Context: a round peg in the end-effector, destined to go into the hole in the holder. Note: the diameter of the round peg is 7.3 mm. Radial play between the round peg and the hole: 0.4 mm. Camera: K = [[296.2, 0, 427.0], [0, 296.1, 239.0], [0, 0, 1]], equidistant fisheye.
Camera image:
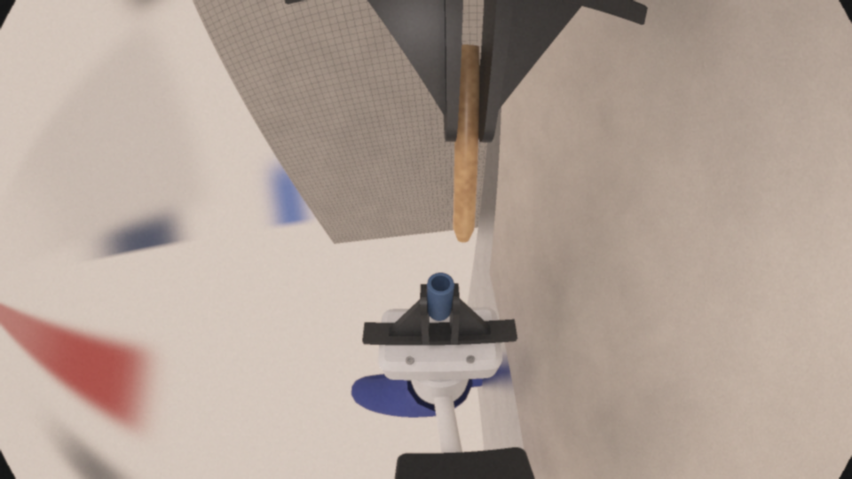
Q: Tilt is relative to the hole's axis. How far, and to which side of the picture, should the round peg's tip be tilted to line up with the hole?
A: 3° to the left
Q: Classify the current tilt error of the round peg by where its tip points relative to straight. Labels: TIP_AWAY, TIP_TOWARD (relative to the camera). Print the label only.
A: TIP_TOWARD
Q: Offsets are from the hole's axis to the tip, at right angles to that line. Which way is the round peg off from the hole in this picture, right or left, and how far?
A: Right, 7.1 mm
